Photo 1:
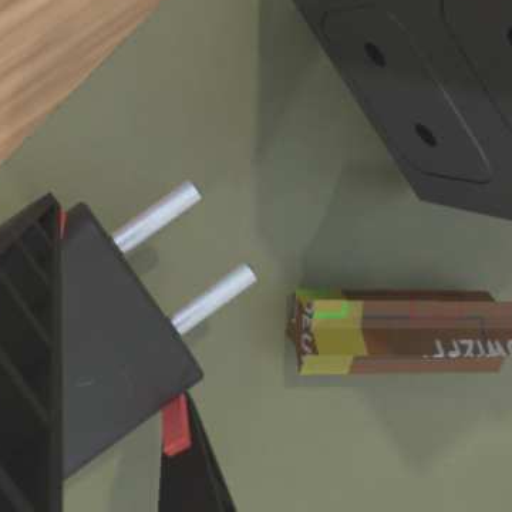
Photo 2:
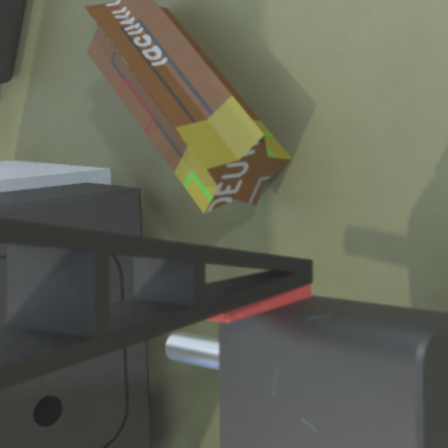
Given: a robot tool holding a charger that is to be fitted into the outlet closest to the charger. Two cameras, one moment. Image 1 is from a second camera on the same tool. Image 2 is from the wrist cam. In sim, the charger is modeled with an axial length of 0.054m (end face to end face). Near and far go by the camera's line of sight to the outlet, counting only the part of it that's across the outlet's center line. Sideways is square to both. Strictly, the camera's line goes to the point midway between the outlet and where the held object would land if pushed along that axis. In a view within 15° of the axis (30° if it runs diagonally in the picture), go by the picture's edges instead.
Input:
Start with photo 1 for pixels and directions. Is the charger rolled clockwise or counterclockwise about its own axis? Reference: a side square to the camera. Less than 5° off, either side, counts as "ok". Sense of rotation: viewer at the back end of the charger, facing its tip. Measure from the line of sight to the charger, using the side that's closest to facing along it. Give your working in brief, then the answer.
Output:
Across its tip, its midline runs from [190, 178] to [258, 277]
Square to the camera, that would run from [187, 177] to [262, 281]
So it's rolled about 21° clockwise
Answer: clockwise
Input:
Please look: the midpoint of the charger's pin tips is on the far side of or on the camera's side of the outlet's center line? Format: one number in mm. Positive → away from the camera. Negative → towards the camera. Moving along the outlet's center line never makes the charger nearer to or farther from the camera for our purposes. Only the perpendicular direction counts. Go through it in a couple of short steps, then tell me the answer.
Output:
Photo 1: tip at [224, 228], outlet at [400, 95]
Photo 2: tip at [175, 407], outlet at [45, 359]
Let g be the gap along the axis, d the offset away from photo 1's camera, and s the offset downward in photo 1
s ≈ 0.2 mm
In photo 1 it looks 39.7 mm out along the axis: 0.92 g + 0.4 d = 39.7
In photo 2 it looks 0.3 mm across the axis (down is positive): -0.75 d - 0.66 s = 0.3
Solving: g = 43.4 mm, d = -0.6 mm
Answer: -0.6
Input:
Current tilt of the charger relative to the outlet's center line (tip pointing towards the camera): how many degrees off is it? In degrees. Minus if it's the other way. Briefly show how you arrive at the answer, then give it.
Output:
If it were straight, the charger would be seen about 80° from end-on
It's seen about 86° from end-on
Its back end leans 86 - 80 = 6° away from the camera, so its tip points towards the camera
Answer: 6
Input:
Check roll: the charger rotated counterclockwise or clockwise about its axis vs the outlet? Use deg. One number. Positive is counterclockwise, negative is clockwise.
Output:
-3
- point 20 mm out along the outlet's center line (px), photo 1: [321, 154]
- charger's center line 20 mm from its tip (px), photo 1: [136, 292]
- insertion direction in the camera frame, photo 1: [0.81, -0.56, 0.18]
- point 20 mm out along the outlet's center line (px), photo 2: [101, 379]
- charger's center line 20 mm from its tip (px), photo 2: [265, 429]
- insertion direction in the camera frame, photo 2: [-0.74, 0.00, 0.67]
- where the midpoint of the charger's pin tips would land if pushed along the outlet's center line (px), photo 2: [42, 360]
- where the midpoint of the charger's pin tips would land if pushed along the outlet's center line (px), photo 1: [402, 95]
